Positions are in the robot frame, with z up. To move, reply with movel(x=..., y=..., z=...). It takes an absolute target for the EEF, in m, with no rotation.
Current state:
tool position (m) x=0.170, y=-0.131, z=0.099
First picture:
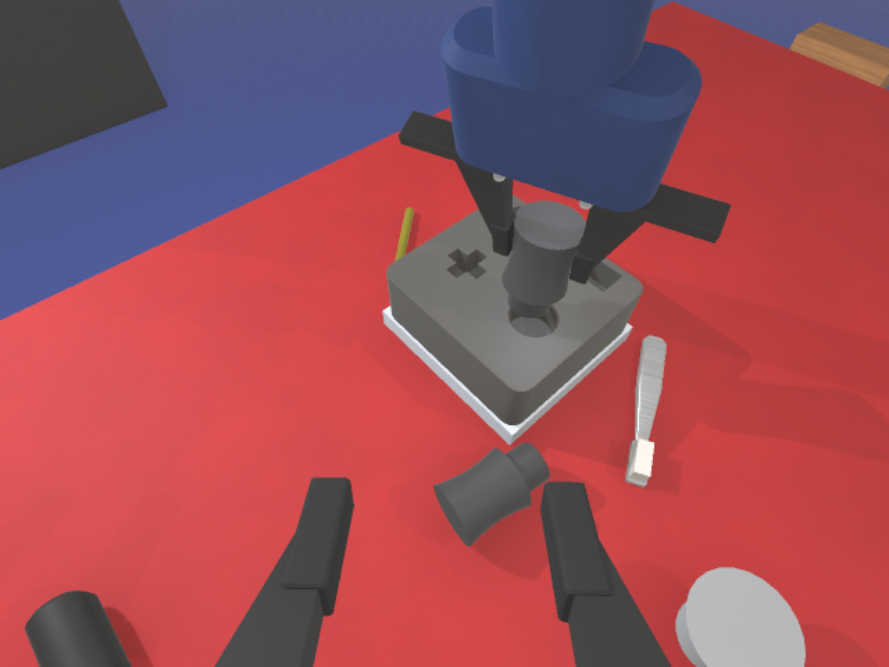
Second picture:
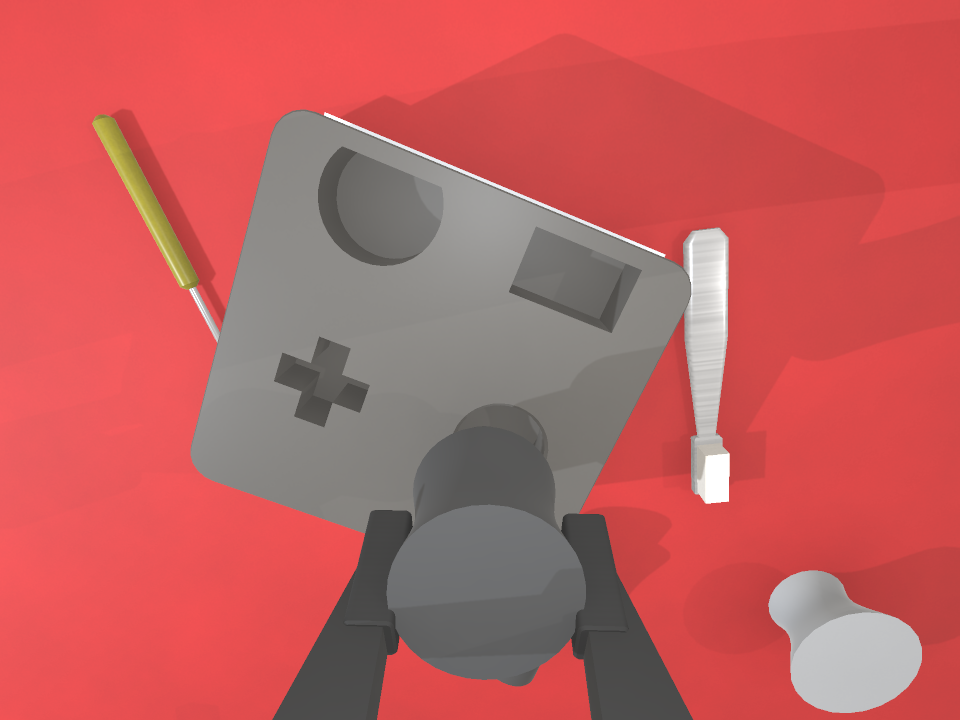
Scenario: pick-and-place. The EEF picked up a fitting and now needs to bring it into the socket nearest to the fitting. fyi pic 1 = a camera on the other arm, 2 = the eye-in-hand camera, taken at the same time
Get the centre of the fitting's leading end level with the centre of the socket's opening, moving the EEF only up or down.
movel(x=0.170, y=-0.131, z=0.089)
